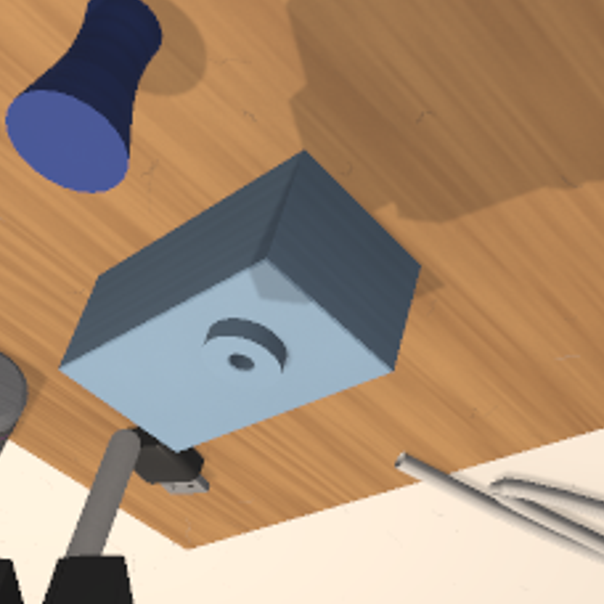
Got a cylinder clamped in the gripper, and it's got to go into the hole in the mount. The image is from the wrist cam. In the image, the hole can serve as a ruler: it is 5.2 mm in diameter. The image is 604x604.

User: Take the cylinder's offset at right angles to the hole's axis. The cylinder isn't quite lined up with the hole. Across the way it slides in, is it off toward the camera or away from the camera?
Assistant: toward

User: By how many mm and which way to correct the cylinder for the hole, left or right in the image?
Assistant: 14.0 mm right

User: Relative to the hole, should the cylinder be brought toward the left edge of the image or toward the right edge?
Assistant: It should be brought toward the right edge.

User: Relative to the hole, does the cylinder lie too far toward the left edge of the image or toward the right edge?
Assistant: It lies too far toward the left edge.

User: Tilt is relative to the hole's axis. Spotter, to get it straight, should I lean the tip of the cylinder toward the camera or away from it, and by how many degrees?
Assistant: Toward the camera, 9°

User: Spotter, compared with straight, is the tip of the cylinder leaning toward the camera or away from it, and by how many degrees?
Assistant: Away from the camera, 9°

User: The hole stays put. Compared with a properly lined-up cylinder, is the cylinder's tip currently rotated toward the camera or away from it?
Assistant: The tip is rotated 9° away from the camera.
